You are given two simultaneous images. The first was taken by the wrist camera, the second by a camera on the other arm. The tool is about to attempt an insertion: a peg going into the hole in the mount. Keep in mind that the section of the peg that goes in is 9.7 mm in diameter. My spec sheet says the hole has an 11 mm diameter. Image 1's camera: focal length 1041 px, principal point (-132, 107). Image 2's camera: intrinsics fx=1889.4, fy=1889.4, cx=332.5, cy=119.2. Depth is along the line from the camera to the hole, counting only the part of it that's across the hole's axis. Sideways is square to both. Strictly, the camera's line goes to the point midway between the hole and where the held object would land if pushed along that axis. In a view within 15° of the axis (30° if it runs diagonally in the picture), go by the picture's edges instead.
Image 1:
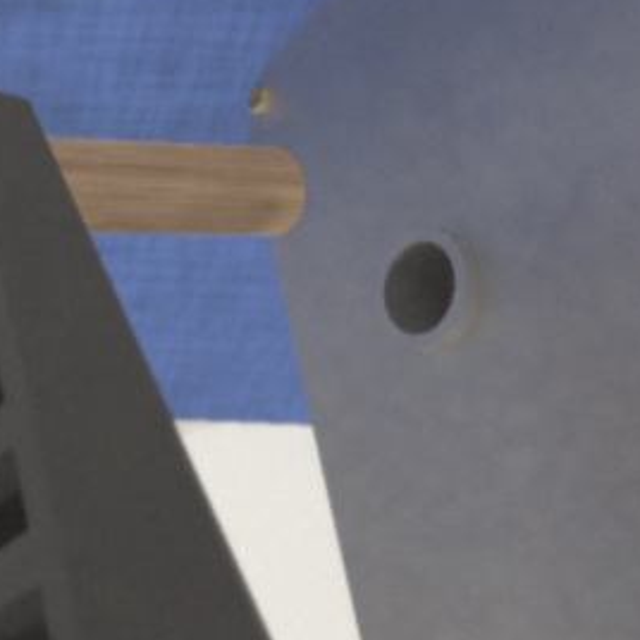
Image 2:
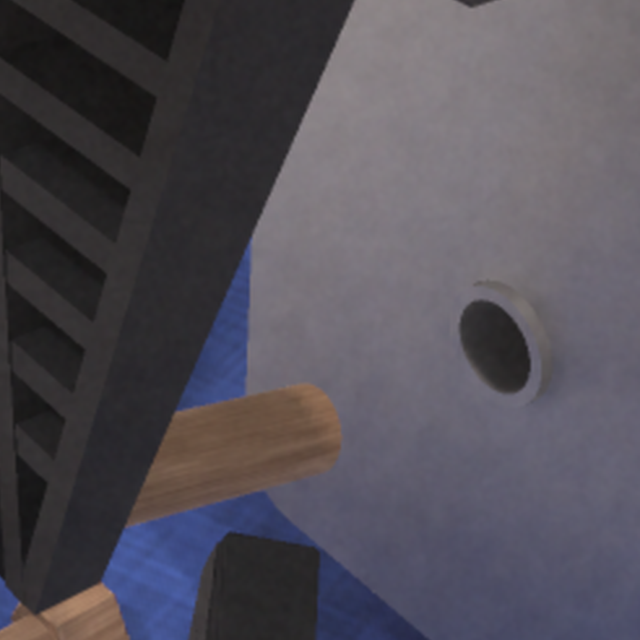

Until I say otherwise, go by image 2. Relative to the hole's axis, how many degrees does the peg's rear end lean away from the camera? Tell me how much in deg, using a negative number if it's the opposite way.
-10
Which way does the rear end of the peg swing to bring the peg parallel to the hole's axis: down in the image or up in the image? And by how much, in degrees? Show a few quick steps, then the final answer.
Tip at (309, 428)
20 mm back along its center line: (160, 466)
If it were straight, that would be at (155, 504)
The difference has a component of 32.0 px up in the image
At about 10.22 px/mm, that's 32.0 / 10.22 = 3.1 mm
Its rear end leans asin(3.1 / 20) = 9° that way, so its tip points down in the image
=> Down, 9°
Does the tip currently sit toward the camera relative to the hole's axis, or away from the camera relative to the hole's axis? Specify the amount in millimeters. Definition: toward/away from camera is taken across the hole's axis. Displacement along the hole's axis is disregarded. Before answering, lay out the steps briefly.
Image 2: tip at (309, 428), hole at (494, 347)
Image 1: tip at (272, 191), hole at (417, 287)
Let g be the gap along the axis, d the offset away from image 2's camera, and s the offset downward in image 2
s ≈ -0.9 mm
In image 2 it looks 21.3 mm out along the axis: 0.79 g + 0.61 d = 21.3
In image 1 it looks -6.6 mm across the axis (down is positive): -1.0 d - 0.08 s = -6.6
Solving: g = 21.8 mm, d = 6.7 mm
=> Away, 6.7 mm
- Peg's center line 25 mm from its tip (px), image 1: (74, 186)
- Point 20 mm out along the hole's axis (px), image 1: (265, 250)
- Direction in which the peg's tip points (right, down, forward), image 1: [0.94, 0.05, 0.34]
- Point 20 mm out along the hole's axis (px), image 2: (356, 415)
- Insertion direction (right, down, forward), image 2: [0.76, -0.28, 0.59]
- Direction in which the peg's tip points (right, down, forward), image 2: [0.72, -0.07, 0.69]
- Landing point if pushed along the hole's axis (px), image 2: (458, 355)
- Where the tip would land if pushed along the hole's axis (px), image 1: (438, 233)
